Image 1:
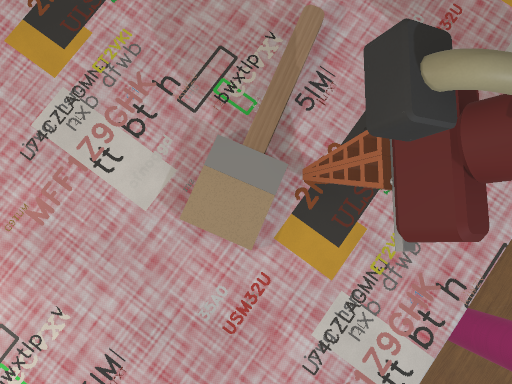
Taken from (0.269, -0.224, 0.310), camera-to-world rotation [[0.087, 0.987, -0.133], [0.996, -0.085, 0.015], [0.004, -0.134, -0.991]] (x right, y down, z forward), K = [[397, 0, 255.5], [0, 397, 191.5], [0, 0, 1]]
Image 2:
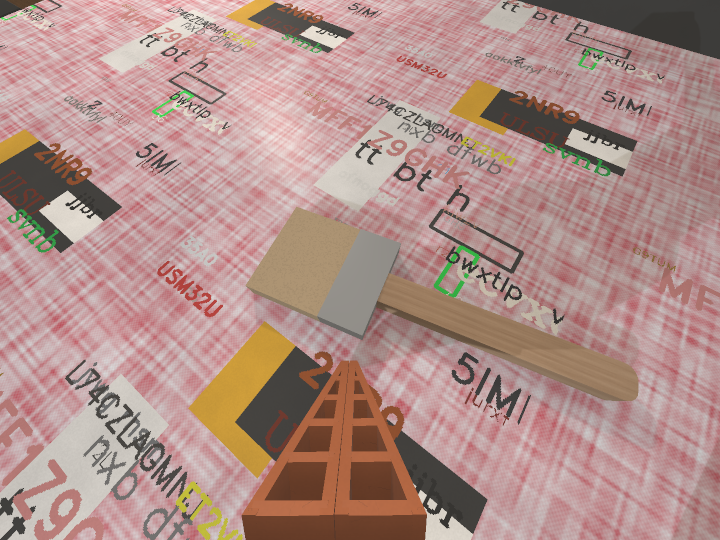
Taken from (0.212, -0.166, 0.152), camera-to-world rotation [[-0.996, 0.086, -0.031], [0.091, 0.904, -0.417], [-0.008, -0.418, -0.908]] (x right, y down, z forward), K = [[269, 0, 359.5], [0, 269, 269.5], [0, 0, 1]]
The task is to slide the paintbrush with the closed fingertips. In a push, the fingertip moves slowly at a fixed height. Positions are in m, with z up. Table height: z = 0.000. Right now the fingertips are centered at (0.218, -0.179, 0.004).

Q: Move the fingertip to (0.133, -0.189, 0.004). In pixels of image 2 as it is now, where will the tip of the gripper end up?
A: (504, 331)

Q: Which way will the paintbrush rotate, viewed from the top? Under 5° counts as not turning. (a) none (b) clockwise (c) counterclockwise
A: c

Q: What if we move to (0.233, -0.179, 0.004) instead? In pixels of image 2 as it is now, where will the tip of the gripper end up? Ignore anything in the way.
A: (319, 369)

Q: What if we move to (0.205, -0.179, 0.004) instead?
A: (374, 364)

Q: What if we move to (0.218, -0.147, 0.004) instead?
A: (353, 438)

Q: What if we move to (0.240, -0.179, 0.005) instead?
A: (306, 370)
